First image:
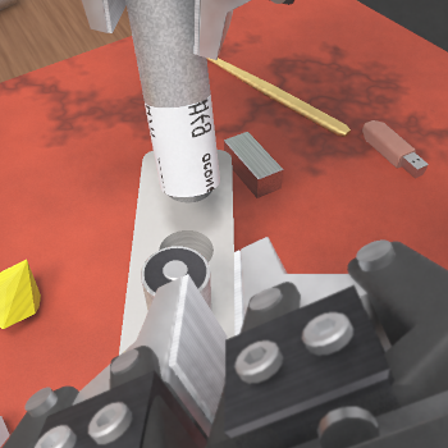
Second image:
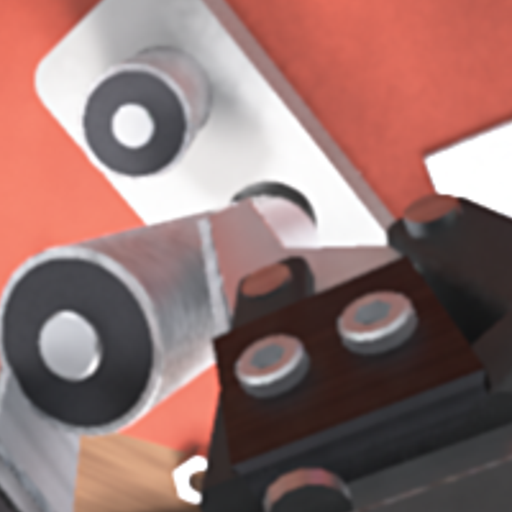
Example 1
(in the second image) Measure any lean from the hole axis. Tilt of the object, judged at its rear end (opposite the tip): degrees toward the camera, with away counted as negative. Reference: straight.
9°
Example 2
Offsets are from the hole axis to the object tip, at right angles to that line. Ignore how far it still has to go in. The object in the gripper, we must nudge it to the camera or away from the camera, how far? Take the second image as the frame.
Away from the camera, 4.7 mm.
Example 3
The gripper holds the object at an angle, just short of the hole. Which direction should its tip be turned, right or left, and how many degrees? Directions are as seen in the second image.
Left, 16 degrees
